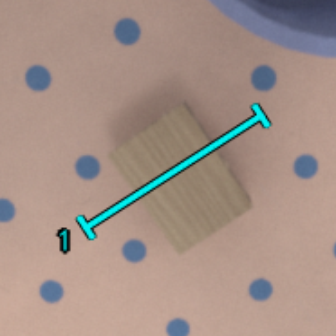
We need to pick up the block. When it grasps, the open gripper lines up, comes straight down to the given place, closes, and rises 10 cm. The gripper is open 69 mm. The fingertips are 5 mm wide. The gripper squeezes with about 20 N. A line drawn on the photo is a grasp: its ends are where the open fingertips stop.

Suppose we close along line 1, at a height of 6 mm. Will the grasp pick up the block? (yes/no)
yes
